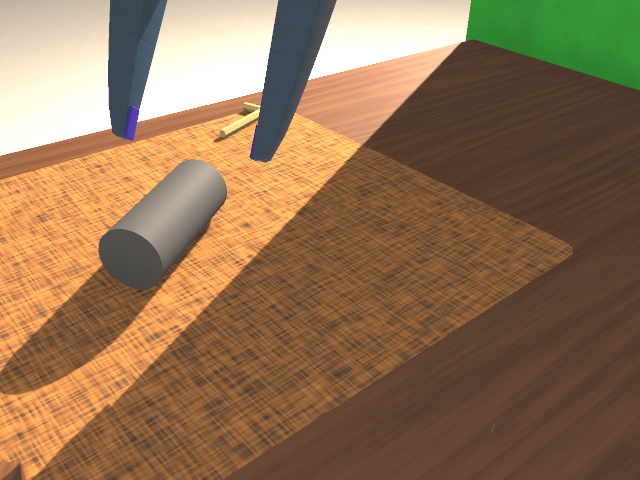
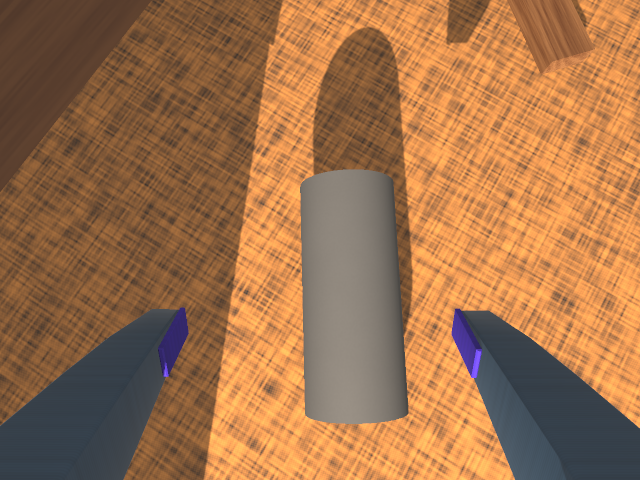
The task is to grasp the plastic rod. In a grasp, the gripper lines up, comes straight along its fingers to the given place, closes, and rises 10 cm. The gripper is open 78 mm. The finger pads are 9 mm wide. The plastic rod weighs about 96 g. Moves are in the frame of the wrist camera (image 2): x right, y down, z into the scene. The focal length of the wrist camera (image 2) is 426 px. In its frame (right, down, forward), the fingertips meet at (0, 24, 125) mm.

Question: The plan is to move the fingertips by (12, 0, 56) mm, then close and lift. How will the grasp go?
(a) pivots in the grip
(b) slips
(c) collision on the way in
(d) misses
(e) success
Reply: e
